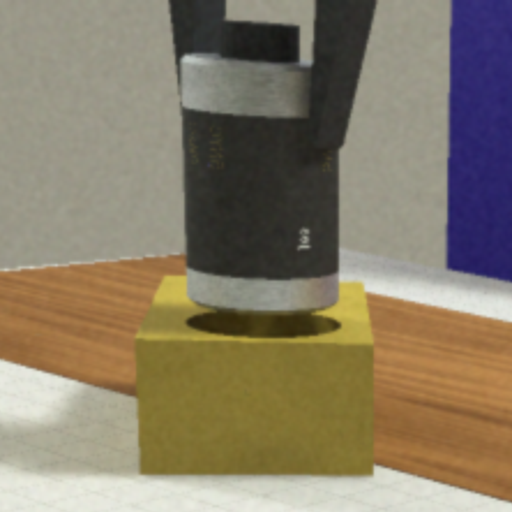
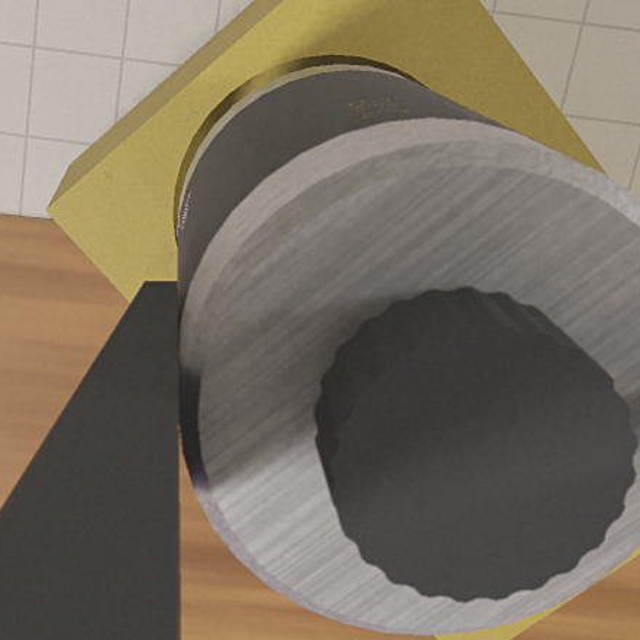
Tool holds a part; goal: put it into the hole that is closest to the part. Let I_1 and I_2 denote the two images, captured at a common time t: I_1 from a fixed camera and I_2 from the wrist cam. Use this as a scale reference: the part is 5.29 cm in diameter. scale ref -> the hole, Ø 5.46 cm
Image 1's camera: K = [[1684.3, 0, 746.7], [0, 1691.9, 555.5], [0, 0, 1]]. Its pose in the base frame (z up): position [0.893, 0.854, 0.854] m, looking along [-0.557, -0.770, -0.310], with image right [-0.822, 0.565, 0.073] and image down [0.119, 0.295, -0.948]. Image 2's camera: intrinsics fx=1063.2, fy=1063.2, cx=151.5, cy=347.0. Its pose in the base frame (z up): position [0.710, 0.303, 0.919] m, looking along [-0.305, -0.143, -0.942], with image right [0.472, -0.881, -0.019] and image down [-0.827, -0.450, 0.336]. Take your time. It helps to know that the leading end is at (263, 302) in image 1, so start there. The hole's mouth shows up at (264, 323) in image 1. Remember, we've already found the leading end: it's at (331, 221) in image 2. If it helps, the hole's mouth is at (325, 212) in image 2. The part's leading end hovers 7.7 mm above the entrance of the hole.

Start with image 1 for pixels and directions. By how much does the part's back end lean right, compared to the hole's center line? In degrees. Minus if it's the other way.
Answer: 0
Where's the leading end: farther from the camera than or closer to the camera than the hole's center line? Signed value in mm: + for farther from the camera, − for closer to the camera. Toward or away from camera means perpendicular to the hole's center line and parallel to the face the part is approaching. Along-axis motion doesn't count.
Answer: 0.0
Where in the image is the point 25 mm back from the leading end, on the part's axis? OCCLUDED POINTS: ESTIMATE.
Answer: (263, 232)
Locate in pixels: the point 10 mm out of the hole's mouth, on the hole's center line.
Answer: (263, 295)
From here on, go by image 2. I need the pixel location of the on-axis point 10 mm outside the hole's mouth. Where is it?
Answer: (333, 225)
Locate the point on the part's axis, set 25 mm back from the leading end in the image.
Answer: (354, 259)
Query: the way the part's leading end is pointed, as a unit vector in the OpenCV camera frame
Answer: [0.02, -0.34, 0.94]
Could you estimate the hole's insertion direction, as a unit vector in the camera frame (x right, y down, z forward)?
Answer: [0.02, -0.34, 0.94]
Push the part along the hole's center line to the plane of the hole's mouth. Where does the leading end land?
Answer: (325, 212)
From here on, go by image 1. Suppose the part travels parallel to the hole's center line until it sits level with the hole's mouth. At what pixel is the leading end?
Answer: (264, 323)
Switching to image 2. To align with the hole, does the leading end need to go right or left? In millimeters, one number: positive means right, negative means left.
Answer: 0.0
